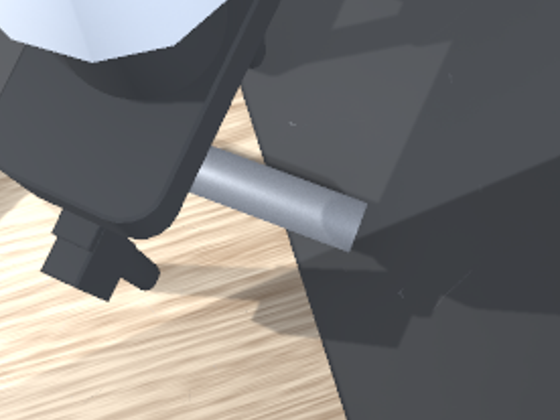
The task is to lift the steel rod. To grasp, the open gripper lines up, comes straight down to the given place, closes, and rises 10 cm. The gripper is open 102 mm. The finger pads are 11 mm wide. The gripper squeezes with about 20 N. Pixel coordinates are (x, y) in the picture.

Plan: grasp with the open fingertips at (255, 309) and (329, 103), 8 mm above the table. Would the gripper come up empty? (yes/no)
no
